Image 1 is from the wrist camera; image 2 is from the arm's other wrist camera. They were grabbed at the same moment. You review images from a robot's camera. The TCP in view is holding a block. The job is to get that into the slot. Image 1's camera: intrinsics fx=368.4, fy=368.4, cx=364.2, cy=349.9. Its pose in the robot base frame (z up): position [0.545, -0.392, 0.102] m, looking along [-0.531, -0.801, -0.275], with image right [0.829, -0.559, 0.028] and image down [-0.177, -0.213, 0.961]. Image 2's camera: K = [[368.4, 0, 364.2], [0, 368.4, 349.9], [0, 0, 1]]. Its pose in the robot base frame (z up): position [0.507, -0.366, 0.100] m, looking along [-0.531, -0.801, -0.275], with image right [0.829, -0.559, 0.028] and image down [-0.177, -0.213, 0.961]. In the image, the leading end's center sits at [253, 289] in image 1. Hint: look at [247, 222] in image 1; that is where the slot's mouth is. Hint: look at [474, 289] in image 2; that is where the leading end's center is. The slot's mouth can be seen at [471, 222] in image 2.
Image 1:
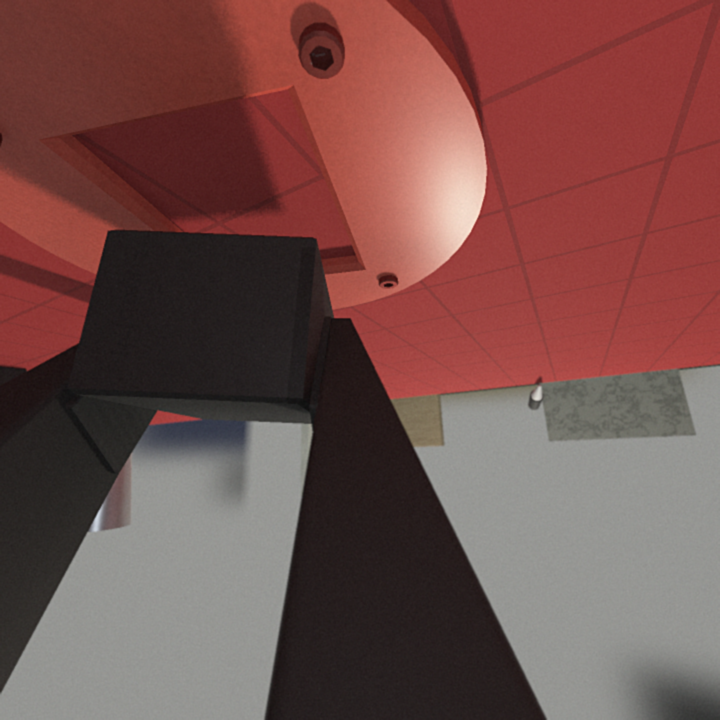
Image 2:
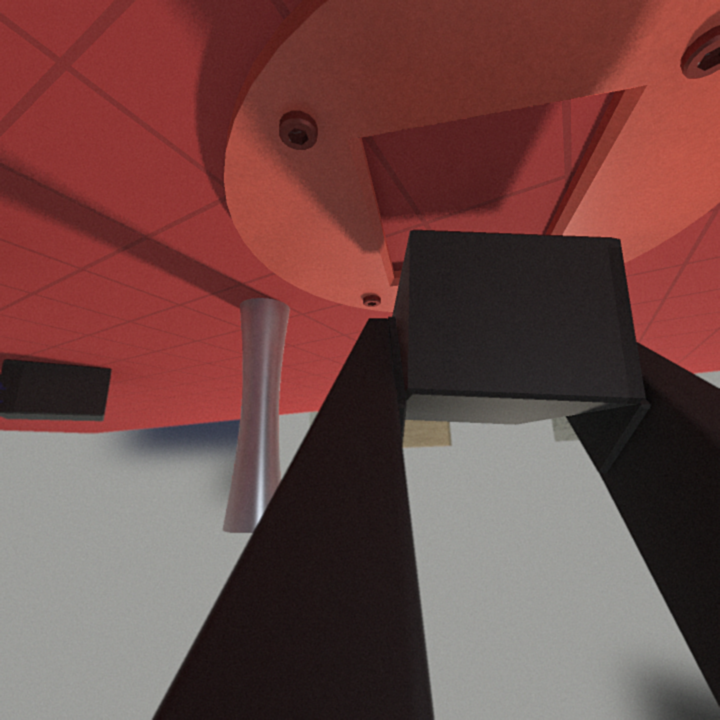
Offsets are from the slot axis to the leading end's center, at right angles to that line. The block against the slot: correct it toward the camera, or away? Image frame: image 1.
toward the camera
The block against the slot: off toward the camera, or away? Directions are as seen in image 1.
away
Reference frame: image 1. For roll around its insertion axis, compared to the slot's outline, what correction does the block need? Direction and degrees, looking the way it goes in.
Counterclockwise 11°
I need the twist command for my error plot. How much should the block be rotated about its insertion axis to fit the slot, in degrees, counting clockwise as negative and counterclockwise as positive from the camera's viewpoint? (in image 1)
11°
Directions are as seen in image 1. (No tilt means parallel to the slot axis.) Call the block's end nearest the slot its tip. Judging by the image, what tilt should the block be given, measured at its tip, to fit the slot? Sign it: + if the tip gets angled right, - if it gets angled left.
-4°
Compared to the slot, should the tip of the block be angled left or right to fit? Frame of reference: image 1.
Left.
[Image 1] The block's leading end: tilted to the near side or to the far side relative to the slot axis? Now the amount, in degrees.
Near side, 2°
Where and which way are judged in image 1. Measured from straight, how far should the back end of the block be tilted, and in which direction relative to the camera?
2°, toward the camera
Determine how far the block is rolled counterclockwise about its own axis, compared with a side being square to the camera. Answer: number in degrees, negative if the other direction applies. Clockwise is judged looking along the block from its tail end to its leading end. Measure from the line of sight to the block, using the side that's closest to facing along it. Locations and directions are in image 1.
19
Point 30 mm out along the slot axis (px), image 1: [237, 365]
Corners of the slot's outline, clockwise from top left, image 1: [57, 146], [287, 97], [359, 267], [227, 283]
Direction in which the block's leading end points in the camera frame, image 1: [0.04, -0.96, 0.26]
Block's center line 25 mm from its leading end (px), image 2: [478, 411]
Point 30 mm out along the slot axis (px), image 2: [489, 365]
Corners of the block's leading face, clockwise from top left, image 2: [414, 229], [611, 237], [509, 325], [393, 320]
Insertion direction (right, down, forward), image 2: [-0.03, -0.96, 0.28]
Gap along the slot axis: 13 mm
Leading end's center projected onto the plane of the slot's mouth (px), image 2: [467, 236]
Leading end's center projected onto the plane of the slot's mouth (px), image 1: [256, 236]
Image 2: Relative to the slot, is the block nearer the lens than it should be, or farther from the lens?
Farther
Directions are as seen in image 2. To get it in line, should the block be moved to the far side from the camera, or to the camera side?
To the camera side, 5 mm.
